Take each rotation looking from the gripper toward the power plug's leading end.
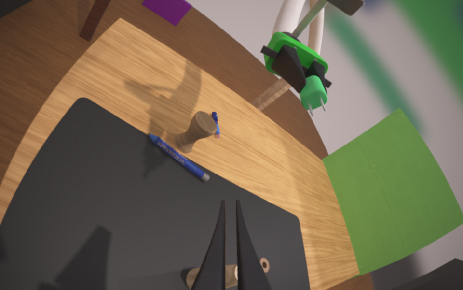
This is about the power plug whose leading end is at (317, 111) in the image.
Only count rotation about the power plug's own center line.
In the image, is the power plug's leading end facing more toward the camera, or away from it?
Toward
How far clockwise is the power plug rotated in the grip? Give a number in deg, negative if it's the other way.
-31
